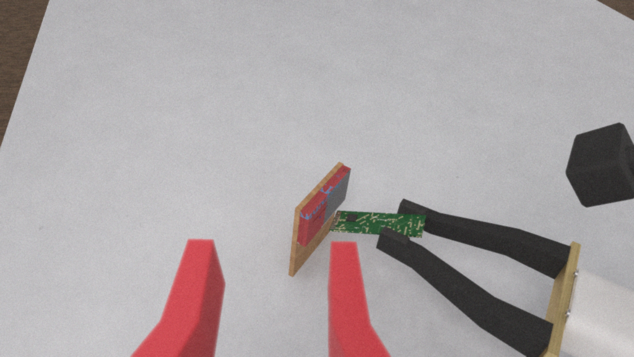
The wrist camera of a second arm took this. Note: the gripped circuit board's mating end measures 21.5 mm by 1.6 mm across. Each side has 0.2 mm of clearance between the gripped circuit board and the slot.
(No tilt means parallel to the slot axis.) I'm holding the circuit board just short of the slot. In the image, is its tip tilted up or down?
Down
